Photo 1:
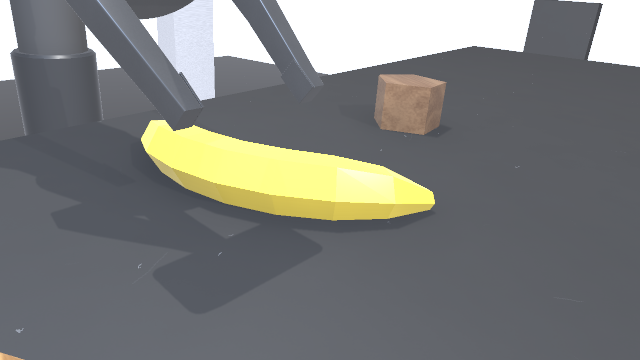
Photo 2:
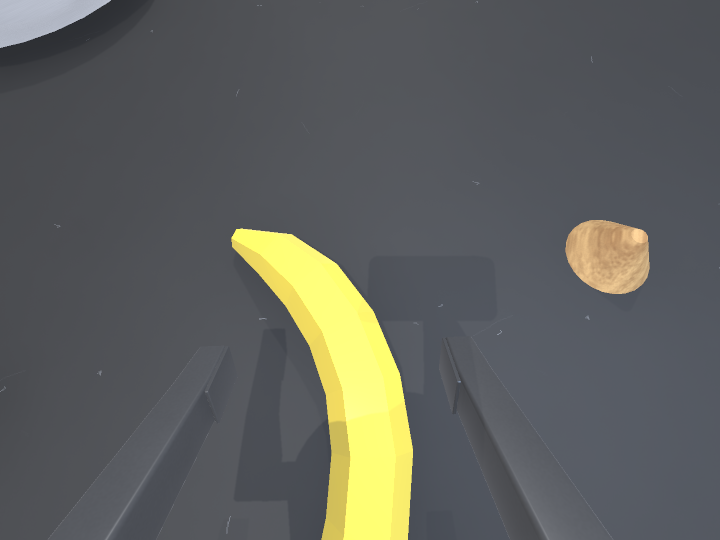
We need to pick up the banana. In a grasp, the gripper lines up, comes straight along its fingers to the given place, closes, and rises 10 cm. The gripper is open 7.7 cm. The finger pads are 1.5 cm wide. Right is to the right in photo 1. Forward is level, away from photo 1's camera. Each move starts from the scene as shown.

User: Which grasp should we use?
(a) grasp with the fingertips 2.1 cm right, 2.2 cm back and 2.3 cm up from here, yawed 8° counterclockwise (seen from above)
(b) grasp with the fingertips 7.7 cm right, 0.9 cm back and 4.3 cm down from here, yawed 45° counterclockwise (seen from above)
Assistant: (b)

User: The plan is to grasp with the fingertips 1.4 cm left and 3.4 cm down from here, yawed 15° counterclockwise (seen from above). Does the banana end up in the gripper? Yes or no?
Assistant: Yes

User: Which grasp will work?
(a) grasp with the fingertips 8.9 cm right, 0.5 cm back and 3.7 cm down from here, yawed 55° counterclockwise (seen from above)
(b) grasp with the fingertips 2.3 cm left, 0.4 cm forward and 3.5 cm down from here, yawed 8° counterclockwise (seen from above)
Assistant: (b)

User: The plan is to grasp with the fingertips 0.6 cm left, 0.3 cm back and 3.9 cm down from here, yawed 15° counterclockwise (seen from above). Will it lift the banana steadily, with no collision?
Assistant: Yes

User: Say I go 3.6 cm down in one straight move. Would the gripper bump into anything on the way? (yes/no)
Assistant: no
